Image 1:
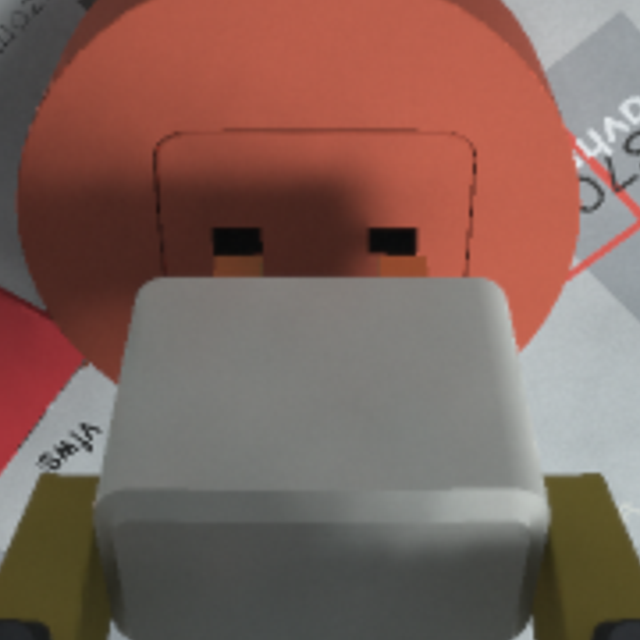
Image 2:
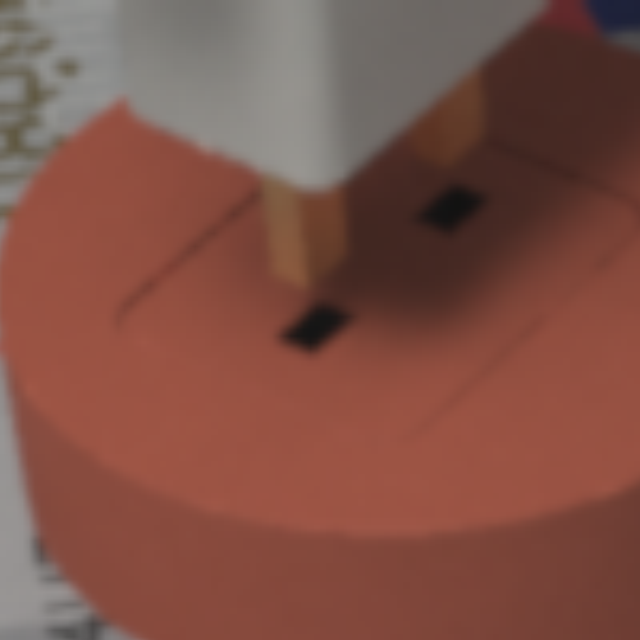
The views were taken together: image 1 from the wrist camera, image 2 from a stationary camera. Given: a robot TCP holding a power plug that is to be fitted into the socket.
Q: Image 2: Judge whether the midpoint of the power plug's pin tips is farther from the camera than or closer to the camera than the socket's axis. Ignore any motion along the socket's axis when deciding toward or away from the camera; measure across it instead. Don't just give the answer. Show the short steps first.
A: Image 2: leading end at (380, 207), socket at (384, 267)
Image 1: leading end at (321, 266), socket at (314, 240)
Let g be the gap along the axis, d the offset away from image 2's camera, and s the offset to the right in image 2
s ≈ 0.2 mm
In image 2 it looks 5.5 mm out along the axis: 0.8 g + 0.6 d = 5.5
In image 1 it looks 0.9 mm across the axis (right is positive): -0.76 d - 0.65 s = 0.9
Solving: g = 7.9 mm, d = -1.4 mm
=> closer
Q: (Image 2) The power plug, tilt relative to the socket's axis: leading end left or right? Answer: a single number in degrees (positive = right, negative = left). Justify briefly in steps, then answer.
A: Leading end at (380, 207)
20 mm back along its center line: (363, 25)
If it were straight, that would be at (363, 25)
The difference has a component of 0.0 px left
At about 10.92 px/mm, that's 0.0 / 10.92 = 0.0 mm
Its back end leans asin(0.0 / 20) = 0° that way
=> 0
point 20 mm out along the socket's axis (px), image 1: (314, 326)
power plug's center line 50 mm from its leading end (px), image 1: (321, 541)
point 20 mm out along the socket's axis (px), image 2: (367, 90)
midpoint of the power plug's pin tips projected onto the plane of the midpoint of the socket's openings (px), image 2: (387, 275)
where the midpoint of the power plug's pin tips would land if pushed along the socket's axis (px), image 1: (321, 235)
